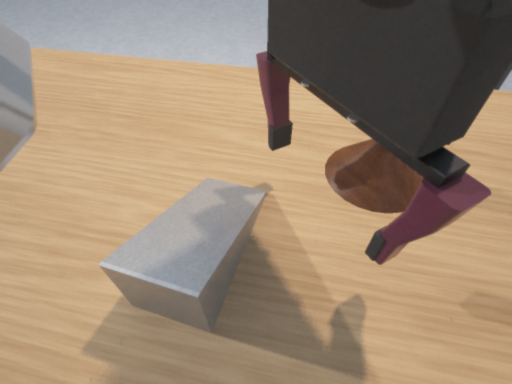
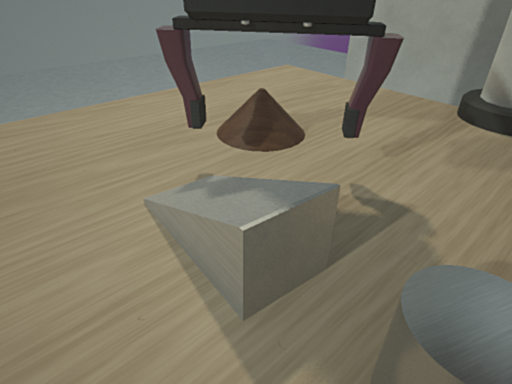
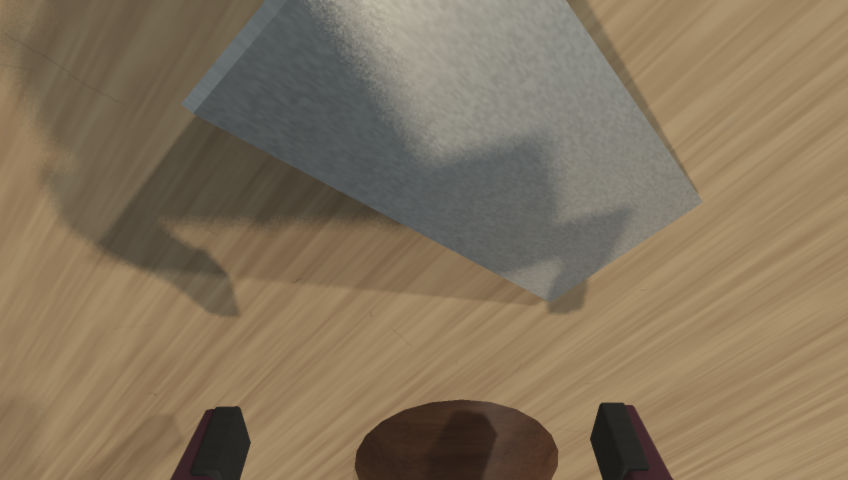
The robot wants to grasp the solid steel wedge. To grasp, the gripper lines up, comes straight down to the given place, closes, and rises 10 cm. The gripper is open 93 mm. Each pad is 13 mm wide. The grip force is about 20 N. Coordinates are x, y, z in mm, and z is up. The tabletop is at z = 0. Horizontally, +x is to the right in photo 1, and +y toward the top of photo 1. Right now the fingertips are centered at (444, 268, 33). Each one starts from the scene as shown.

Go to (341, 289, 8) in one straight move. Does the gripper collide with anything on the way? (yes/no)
yes

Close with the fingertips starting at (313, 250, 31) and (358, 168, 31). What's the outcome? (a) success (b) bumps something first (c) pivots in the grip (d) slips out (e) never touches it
d

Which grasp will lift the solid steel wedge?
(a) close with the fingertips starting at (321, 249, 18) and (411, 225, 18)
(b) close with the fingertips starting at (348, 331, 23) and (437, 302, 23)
(a)

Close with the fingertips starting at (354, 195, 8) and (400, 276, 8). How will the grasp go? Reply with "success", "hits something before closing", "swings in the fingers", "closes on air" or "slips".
hits something before closing

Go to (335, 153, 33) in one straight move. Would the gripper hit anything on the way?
Yes.

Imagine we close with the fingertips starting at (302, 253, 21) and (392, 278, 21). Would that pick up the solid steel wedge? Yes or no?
No

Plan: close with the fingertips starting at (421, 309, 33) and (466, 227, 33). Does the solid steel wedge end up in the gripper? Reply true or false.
false

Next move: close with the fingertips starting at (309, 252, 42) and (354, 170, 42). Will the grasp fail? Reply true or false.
true

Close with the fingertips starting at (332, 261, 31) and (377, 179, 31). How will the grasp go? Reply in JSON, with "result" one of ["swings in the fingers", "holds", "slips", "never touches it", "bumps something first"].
{"result": "slips"}

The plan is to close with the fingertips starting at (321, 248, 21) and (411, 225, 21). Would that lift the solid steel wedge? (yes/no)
yes

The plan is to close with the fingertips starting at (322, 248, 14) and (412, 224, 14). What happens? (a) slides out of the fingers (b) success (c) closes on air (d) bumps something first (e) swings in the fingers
b

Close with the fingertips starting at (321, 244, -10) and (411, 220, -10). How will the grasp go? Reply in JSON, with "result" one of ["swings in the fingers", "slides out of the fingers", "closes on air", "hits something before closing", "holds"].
{"result": "hits something before closing"}

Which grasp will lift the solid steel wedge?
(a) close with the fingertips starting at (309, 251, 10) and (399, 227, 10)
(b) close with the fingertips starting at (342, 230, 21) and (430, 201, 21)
(a)
